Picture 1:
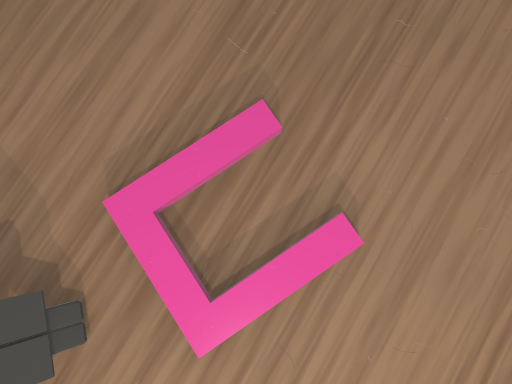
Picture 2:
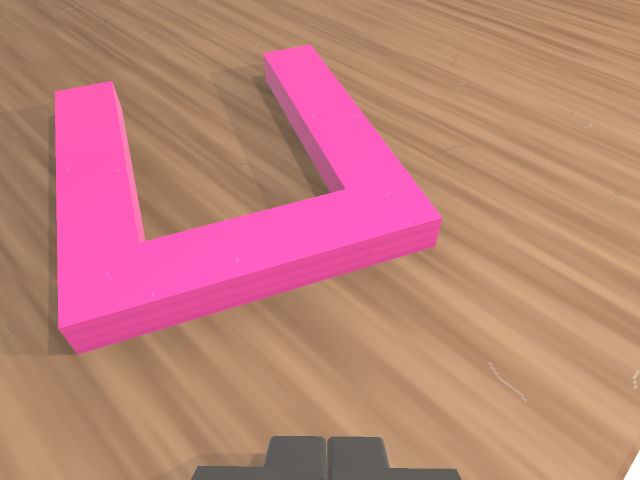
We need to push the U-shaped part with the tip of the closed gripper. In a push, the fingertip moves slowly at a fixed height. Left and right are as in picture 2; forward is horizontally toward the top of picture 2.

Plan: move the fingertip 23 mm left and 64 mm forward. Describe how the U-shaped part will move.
It slides along with almost no turn.
